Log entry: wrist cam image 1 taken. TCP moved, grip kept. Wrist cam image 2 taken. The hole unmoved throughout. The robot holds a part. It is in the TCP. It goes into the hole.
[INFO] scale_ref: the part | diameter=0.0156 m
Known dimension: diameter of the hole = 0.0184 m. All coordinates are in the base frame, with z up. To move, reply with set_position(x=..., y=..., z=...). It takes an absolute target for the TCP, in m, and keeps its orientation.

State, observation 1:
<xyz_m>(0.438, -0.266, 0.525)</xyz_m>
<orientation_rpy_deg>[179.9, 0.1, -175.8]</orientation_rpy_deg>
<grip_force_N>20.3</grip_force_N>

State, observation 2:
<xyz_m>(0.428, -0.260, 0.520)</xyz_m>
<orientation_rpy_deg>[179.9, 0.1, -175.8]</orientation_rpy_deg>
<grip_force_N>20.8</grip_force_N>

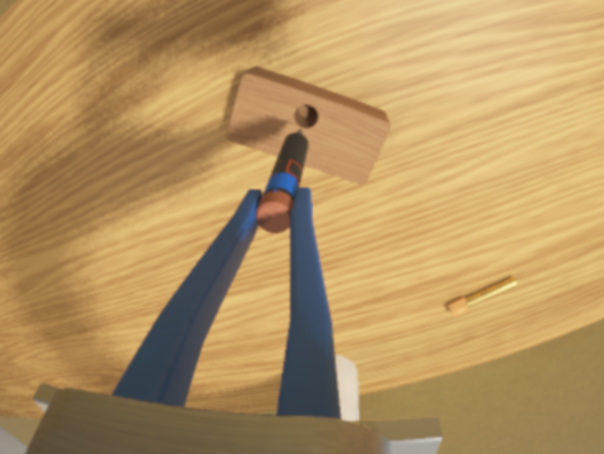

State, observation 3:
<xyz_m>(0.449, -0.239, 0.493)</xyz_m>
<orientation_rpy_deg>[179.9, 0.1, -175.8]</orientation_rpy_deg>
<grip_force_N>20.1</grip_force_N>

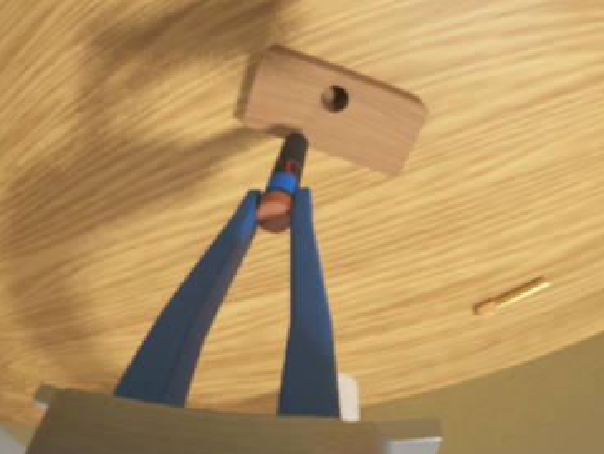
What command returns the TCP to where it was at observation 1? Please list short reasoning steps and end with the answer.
Now at (0.449, -0.239, 0.493)
Move by (-0.011, -0.027, 0.032)
x: 0.449 - 0.011 = 0.438
y: -0.239 - 0.027 = -0.266
z: 0.493 + 0.032 = 0.525
Answer: set_position(x=0.438, y=-0.266, z=0.525)
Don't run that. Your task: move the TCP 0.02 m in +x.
set_position(x=0.469, y=-0.239, z=0.493)
